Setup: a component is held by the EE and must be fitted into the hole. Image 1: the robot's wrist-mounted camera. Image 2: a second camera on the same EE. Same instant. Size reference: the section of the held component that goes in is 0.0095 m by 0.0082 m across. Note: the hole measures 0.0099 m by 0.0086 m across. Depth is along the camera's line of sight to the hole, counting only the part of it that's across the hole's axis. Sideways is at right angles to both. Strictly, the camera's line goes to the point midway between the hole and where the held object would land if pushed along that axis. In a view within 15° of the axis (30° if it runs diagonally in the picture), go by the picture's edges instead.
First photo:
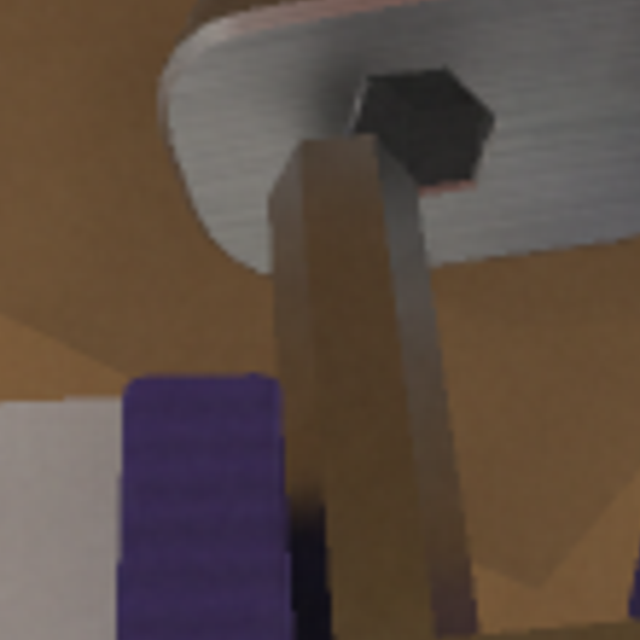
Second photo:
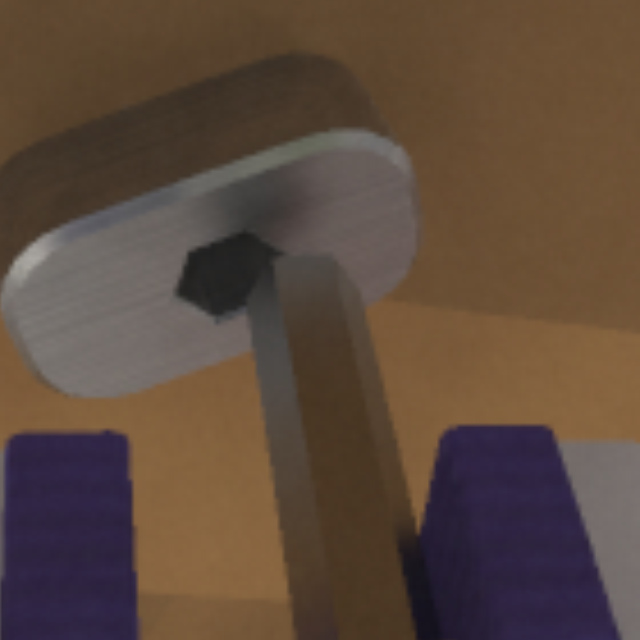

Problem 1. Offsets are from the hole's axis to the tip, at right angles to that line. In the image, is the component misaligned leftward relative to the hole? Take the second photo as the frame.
No
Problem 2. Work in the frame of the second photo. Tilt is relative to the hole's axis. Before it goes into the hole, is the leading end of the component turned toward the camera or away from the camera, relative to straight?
away
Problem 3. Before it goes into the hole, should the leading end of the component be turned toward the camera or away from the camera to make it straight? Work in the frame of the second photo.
toward
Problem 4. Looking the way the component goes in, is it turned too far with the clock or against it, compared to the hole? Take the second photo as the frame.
With it
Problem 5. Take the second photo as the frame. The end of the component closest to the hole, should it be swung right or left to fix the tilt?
It should be swung left.
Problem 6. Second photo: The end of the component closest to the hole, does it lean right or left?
It leans right.
